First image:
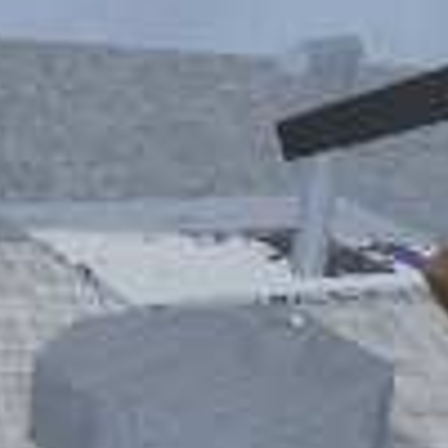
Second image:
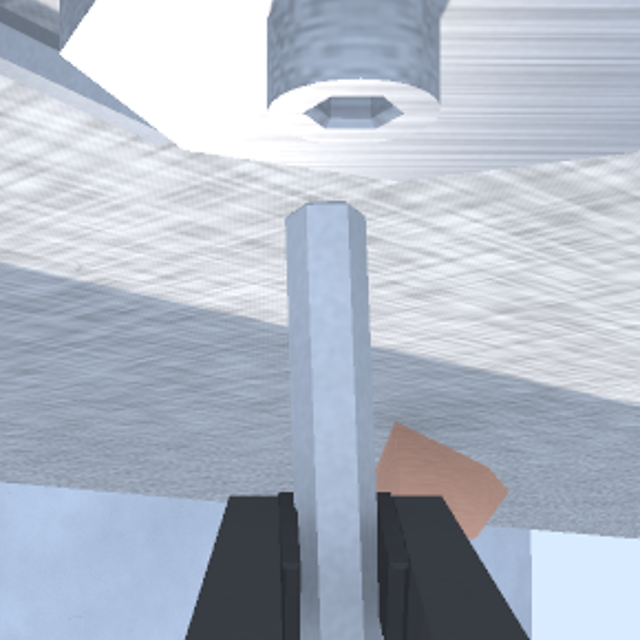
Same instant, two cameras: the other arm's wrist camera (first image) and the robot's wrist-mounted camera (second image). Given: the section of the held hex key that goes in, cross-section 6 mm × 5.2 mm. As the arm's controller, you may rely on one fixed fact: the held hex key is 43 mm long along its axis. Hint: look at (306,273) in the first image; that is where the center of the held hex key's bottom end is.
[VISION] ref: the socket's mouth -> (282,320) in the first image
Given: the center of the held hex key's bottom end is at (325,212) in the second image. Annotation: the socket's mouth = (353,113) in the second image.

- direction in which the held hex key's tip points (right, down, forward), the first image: [-0.18, 0.95, 0.26]
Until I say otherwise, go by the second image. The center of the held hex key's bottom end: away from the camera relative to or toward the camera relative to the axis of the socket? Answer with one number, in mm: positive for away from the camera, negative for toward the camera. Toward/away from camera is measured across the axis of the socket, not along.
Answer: -3
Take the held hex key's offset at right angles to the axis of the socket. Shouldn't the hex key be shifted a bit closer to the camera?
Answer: No
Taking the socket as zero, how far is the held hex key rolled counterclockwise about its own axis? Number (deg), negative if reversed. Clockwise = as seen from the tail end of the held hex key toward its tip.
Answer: 1.0
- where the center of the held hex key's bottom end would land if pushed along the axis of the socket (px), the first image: (301,320)
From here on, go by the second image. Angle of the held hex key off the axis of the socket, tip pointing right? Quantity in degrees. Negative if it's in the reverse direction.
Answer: -1.9
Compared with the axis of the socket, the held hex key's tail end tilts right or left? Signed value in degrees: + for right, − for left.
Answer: 1.9
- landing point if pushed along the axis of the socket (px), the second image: (324,101)
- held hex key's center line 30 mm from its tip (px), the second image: (339,617)
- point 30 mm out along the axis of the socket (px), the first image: (299,151)
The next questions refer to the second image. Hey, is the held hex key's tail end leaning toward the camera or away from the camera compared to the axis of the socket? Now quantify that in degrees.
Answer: toward, 3.8°
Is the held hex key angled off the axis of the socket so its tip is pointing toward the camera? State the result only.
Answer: no
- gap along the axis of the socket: 8 mm
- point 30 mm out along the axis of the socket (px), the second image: (355,505)
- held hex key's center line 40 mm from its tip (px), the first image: (340,49)
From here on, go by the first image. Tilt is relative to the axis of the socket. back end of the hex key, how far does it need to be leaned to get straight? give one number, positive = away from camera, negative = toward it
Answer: +3.4°
